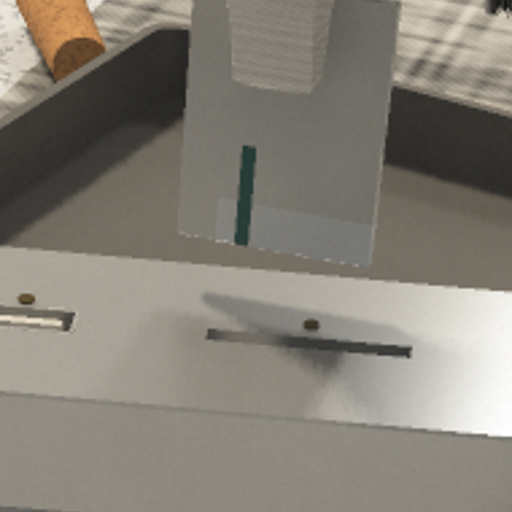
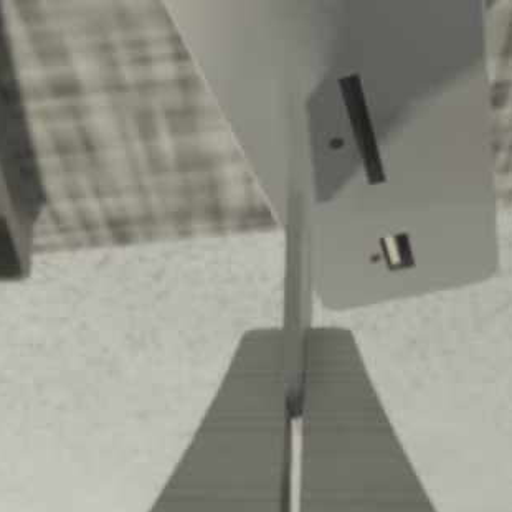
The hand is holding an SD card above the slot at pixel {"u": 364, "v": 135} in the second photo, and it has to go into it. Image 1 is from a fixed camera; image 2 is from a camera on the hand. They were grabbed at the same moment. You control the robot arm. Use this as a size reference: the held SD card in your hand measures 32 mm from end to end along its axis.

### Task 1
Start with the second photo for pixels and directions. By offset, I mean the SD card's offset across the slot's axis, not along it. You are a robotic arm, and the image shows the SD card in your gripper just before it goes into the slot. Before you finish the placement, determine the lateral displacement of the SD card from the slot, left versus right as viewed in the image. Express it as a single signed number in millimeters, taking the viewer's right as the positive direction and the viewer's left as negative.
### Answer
-10.4 mm
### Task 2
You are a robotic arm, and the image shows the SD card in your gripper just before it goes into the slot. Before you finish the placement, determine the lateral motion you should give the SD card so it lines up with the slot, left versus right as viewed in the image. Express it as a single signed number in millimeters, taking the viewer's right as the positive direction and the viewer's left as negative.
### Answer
+10.4 mm
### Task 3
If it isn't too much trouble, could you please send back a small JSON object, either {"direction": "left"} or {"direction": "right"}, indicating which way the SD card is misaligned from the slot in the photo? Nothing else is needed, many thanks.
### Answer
{"direction": "left"}
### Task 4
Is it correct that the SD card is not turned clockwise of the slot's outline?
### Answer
No
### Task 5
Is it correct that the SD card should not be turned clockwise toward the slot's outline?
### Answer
Yes
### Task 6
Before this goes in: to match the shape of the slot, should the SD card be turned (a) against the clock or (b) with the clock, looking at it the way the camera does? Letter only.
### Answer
a
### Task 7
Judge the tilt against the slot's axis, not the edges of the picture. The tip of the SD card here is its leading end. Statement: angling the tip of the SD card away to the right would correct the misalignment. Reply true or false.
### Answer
false
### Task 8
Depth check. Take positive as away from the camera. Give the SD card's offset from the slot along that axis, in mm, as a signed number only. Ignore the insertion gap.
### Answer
+6.9
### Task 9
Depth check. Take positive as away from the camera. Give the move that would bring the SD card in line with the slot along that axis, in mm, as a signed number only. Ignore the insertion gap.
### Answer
-6.9
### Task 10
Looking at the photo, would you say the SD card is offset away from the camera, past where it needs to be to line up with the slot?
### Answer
Yes
